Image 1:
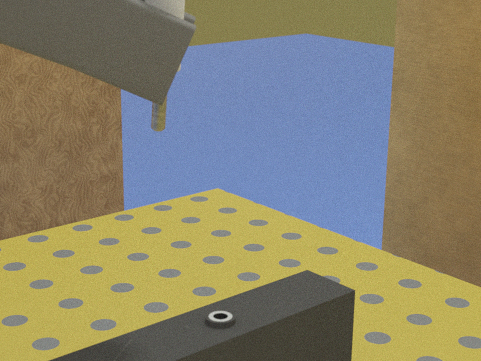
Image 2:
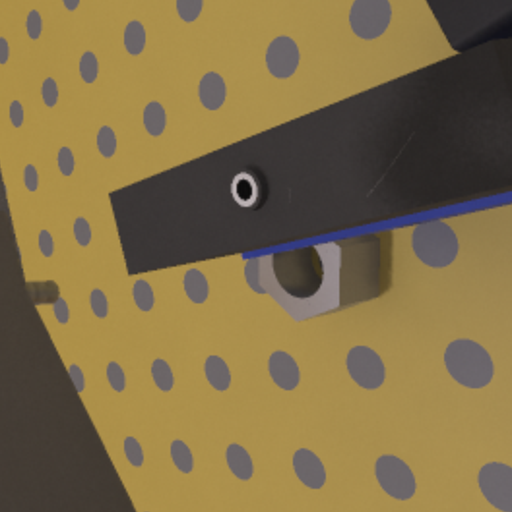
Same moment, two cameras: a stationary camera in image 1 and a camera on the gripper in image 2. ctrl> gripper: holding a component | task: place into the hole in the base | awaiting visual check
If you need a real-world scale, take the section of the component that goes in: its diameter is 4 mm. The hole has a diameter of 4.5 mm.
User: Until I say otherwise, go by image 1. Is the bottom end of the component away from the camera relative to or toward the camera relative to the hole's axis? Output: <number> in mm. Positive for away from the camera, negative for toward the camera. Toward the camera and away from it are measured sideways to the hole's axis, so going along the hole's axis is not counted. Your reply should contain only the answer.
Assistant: 3.0

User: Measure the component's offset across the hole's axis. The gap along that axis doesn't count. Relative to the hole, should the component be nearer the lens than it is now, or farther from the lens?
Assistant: Nearer

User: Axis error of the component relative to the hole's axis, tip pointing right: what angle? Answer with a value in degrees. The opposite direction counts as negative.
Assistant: -4

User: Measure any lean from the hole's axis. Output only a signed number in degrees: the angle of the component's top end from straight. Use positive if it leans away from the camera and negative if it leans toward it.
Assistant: -6

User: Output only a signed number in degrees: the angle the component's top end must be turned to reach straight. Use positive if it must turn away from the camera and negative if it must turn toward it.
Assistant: 6

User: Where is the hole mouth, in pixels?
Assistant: (220, 316)

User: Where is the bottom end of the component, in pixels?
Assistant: (158, 129)

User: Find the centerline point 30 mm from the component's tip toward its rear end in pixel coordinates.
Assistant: (163, 24)

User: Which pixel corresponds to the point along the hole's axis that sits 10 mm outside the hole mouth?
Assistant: (220, 285)

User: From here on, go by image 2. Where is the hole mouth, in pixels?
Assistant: (244, 189)

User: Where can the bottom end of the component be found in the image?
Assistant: (55, 292)

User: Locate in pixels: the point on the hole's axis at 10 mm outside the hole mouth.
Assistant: (205, 196)

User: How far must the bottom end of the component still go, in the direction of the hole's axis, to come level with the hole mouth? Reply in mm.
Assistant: 56.2 mm

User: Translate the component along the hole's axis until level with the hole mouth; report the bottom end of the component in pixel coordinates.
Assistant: (306, 241)

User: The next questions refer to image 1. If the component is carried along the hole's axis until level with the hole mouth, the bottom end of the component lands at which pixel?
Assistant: (160, 312)
